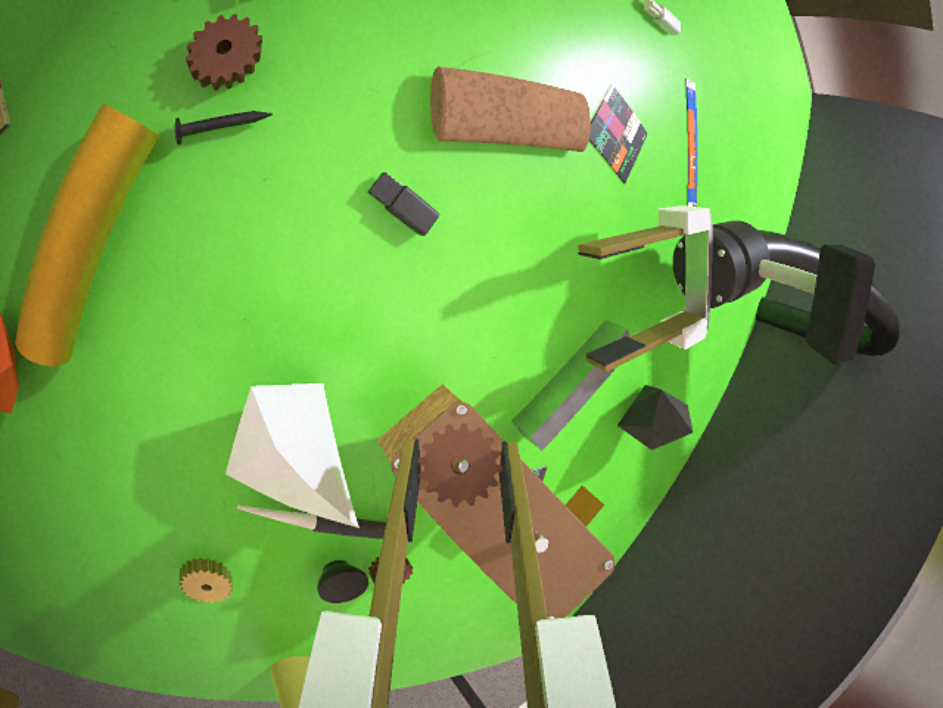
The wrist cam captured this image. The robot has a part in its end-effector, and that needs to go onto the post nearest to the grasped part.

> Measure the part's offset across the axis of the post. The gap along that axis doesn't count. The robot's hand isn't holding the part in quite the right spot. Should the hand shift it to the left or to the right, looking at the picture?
It should shift it to the right.
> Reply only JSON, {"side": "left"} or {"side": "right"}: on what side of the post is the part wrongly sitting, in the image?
{"side": "left"}
